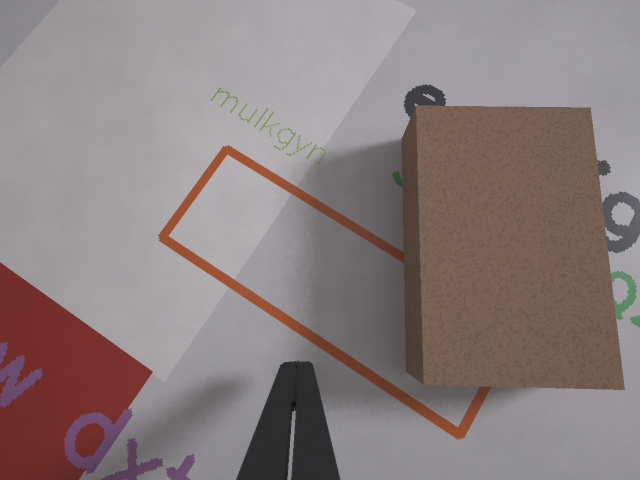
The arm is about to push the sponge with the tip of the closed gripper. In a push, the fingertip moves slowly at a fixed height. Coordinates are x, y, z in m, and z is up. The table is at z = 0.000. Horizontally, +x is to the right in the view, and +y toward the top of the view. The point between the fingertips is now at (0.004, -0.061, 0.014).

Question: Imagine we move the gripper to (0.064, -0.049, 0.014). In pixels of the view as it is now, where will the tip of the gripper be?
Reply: (477, 328)

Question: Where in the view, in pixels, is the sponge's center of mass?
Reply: (495, 244)

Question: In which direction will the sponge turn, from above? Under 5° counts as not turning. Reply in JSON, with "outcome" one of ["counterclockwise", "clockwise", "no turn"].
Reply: {"outcome": "counterclockwise"}

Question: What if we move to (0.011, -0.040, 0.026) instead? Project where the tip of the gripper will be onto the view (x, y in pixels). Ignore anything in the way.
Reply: (317, 301)

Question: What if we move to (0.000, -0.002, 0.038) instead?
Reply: (281, 170)

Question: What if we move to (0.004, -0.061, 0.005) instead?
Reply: (299, 361)
